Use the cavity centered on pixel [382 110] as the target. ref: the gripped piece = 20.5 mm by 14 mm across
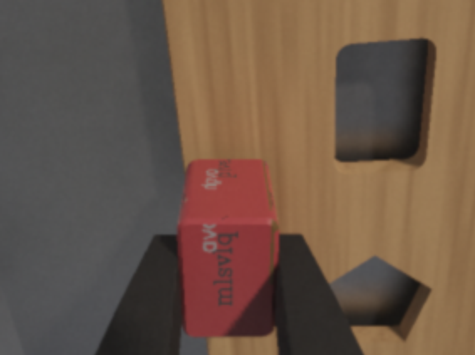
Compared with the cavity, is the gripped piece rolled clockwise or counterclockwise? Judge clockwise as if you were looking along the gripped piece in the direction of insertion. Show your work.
Across its leading end, its midline runs from (192, 212) to (263, 211)
Matched to the cavity, that would run from (192, 214) to (263, 209)
So it's rolled about 4° clockwise
Final answer: clockwise
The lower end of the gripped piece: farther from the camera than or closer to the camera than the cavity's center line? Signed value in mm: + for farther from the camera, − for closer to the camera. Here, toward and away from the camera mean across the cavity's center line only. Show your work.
Leading end at (227, 211), cavity at (382, 110)
Gap along the axis ≈ 2.2 mm
Pushed straight in, it lands at (228, 206)
Its miss has a component of 74.1 px farther from the camera
Scale that way ≈ 5.42 px/mm
Offset = 74.1 / 5.42 = 13.7 mm
Final answer: 13.7
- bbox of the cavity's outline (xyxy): [334, 36, 438, 174]
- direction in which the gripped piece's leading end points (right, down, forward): [0.02, -0.49, 0.87]
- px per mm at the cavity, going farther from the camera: 6.0
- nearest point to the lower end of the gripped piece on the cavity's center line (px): (384, 114)
